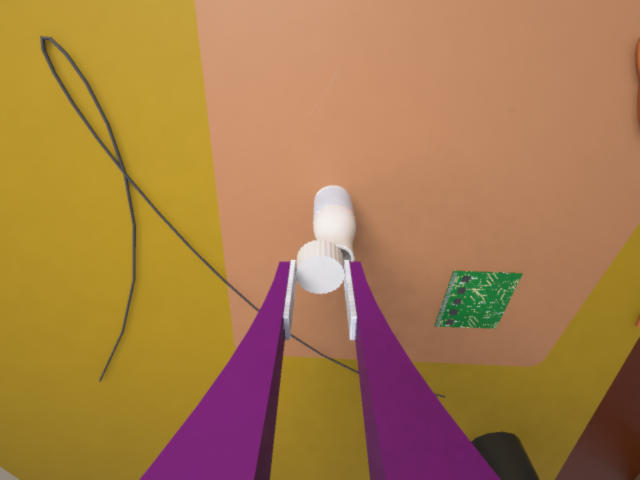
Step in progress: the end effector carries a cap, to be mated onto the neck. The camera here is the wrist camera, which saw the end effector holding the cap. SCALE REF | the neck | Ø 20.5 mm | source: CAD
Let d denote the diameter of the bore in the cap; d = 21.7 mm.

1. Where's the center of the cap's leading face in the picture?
(320, 259)

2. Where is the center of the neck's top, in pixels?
(337, 259)

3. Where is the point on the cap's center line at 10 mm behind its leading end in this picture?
(319, 270)

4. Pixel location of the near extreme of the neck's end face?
(336, 246)

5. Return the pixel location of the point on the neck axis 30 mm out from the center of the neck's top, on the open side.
(339, 294)

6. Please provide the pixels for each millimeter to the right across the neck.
1.7

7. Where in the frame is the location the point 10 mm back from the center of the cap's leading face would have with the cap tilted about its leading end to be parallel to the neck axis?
(320, 270)

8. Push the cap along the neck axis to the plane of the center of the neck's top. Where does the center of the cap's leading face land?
(320, 249)

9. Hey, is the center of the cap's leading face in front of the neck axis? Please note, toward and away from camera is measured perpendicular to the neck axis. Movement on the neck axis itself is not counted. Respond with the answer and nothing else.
yes
